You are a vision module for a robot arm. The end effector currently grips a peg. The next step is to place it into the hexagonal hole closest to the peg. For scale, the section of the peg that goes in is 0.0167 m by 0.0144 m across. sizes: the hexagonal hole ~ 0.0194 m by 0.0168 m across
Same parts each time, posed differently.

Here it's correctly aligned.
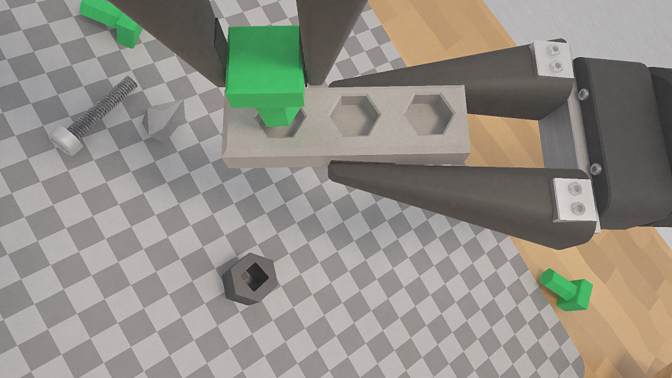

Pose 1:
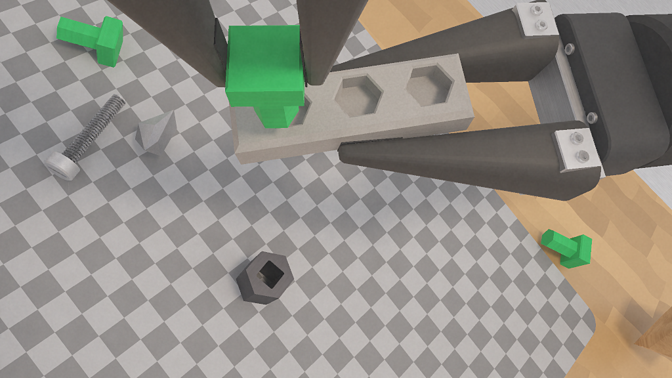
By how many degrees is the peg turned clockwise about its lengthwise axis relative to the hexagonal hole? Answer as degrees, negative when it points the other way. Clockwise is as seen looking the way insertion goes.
8
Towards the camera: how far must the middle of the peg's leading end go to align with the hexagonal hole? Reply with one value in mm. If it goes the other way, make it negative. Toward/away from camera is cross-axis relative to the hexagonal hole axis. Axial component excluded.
-5.5
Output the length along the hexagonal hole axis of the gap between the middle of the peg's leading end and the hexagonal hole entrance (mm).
9.2

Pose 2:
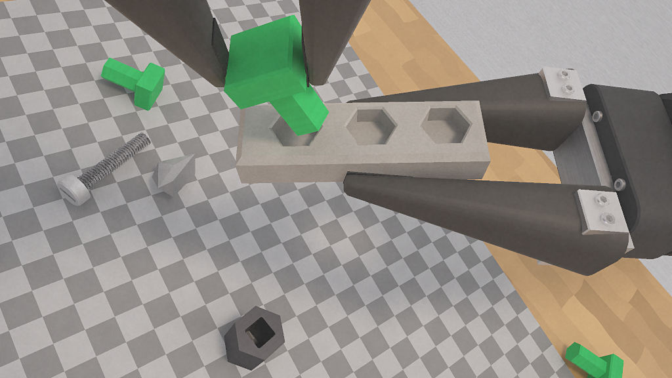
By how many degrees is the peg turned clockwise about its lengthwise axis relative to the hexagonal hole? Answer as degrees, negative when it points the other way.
1
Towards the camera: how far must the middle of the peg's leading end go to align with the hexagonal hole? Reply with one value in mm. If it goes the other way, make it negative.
-3.1
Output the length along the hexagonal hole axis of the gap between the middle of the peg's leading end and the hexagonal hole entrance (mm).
9.1

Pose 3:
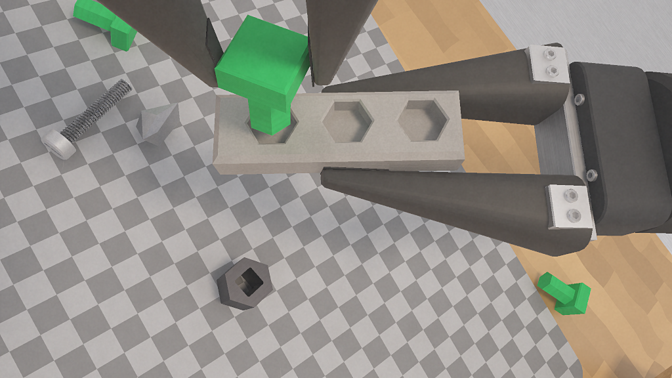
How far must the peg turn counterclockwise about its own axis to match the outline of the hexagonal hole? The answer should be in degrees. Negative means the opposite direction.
22
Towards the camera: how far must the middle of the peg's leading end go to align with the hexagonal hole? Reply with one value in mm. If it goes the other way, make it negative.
-0.1
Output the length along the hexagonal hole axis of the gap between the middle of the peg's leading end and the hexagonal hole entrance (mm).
5.6

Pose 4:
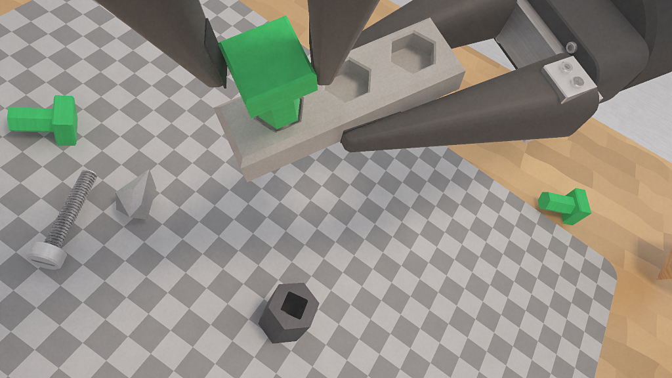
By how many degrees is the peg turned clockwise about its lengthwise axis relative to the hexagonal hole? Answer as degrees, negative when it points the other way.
1
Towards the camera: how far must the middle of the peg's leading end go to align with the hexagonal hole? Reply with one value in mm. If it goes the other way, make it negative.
-1.8
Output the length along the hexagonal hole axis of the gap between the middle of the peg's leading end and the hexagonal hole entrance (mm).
2.5
